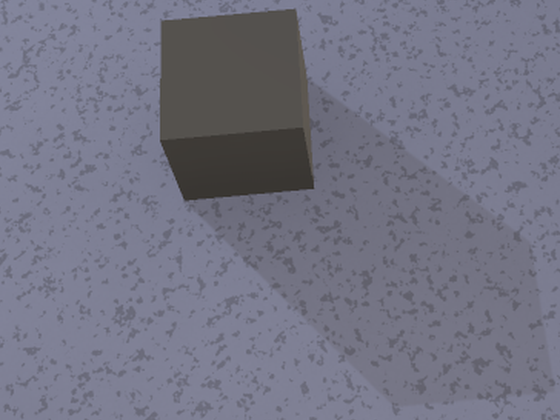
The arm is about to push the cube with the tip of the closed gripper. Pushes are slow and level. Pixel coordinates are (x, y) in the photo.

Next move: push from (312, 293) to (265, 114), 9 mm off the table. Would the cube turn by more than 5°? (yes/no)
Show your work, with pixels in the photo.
In the photo, it goes mostly up.
The center of mass is at (239, 106). Projected to the push's height, it's at (242, 118).
The push's line passes right of the center of mass.
Pushing up, right of the center of mass, turns it counterclockwise.
Answer: yes
